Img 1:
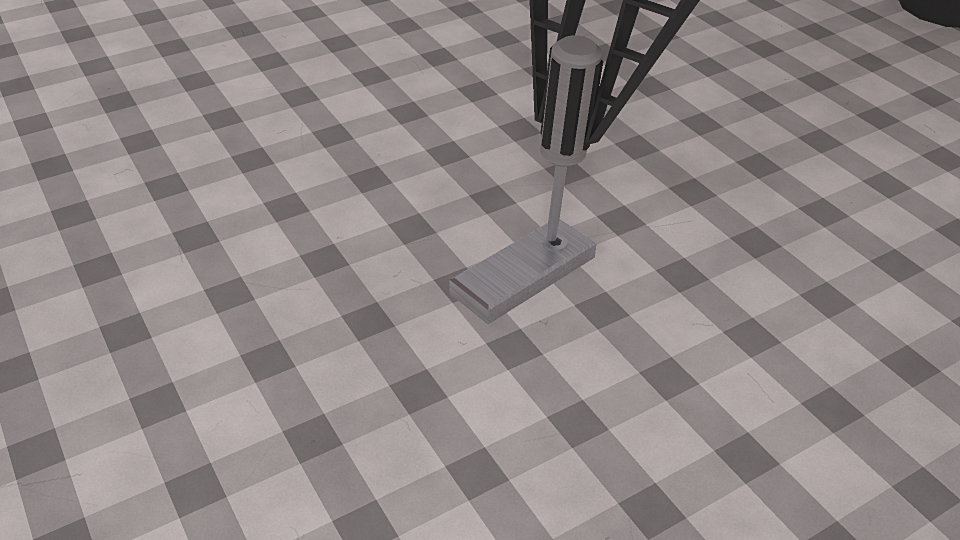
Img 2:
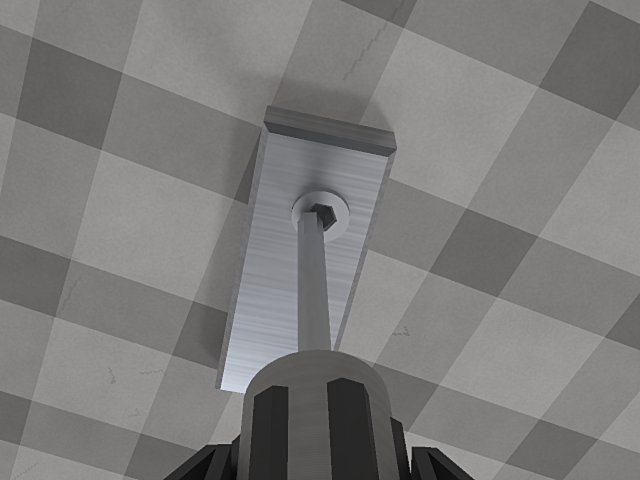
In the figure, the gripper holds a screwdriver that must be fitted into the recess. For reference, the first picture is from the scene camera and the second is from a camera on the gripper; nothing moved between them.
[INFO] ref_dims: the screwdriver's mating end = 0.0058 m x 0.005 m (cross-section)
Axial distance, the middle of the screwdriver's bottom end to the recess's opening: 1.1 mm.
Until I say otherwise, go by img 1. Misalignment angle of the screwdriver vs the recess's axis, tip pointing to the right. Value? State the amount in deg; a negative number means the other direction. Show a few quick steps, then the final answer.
Tip at (551, 238)
50 mm back along its center line: (561, 165)
If it were straight, that would be at (557, 162)
The difference has a component of 3.7 px to the right
At about 2.0 px/mm, that's 3.7 / 2.0 = 1.8 mm
Its tail end leans asin(1.8 / 50) = 2° that way, so its tip points to the left
Answer: -2

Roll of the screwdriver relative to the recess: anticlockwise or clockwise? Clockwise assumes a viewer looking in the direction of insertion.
anticlockwise

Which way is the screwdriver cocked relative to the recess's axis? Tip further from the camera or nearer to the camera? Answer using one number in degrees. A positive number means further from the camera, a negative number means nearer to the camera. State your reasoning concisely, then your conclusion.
If it were straight, the screwdriver would be seen about 50° from end-on
It's seen about 48° from end-on
Its tail end leans 50 - 48 = 2° nearer to the camera, so its tip points further from the camera
Answer: 2

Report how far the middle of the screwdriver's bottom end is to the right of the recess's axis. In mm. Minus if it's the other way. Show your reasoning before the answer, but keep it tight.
Tip at (551, 238), recess at (555, 241)
Gap along the axis ≈ 1.1 mm
Pushed straight in, it lands at (551, 240)
Its miss has a component of 4.2 px to the left
Scale that way ≈ 1.86 px/mm
Offset = 4.2 / 1.86 = 2.3 mm
Answer: -2.3
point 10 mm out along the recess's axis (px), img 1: (556, 227)
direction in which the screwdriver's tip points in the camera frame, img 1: [-0.05, 0.71, 0.70]
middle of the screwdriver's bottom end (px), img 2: (310, 221)
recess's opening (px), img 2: (320, 217)
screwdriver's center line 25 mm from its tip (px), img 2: (312, 283)
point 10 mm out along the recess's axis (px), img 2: (319, 239)
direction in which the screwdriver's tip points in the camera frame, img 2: [-0.03, -0.52, 0.86]
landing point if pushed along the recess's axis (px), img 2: (310, 218)

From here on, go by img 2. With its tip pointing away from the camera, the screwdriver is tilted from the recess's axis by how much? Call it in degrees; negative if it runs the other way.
-1

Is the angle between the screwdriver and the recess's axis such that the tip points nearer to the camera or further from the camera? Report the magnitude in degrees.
1° nearer
